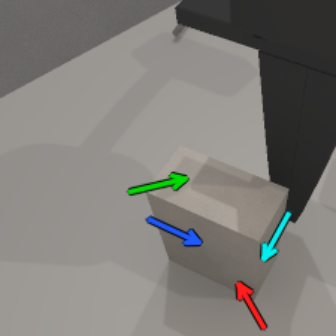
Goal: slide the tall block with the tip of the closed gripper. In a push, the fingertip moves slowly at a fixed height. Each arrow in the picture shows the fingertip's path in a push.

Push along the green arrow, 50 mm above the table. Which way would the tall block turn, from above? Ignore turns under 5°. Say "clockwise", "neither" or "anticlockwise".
clockwise
